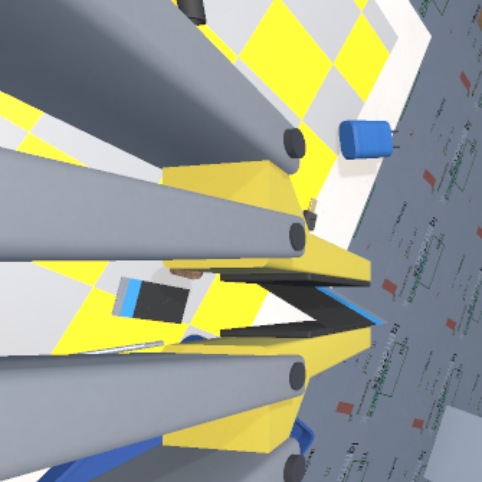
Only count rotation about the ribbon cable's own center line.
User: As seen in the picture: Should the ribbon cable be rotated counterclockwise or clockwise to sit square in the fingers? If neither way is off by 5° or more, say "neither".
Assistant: counterclockwise
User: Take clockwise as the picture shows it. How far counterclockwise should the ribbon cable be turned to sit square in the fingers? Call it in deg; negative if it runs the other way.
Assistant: 28.9
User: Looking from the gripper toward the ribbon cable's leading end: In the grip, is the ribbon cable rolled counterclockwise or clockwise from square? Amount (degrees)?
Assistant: clockwise, 28.9°
